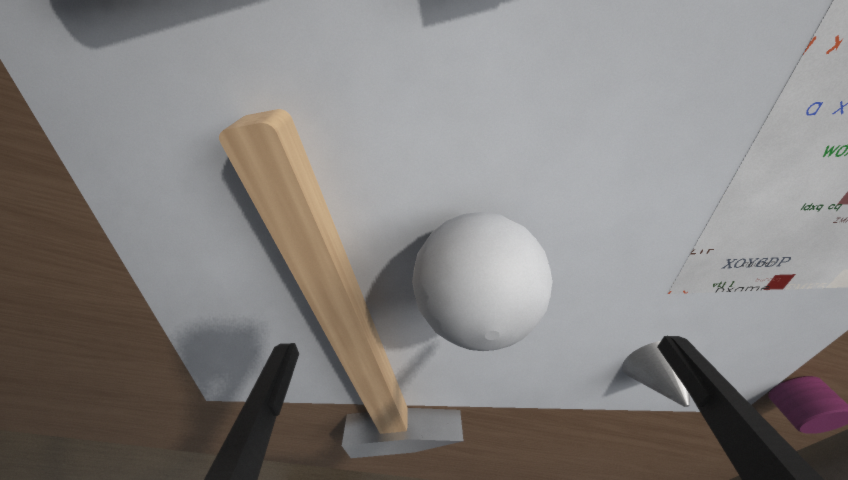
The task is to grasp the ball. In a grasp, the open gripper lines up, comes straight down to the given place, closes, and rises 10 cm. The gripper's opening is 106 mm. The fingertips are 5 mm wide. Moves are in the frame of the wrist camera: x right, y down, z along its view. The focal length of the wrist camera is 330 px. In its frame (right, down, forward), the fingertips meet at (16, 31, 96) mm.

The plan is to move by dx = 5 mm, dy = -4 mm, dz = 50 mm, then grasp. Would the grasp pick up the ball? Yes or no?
Yes

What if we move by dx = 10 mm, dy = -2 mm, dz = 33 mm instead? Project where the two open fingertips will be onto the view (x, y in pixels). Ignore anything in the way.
(356, 315) and (627, 310)

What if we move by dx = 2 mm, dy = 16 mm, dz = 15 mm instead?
(320, 381) and (634, 374)
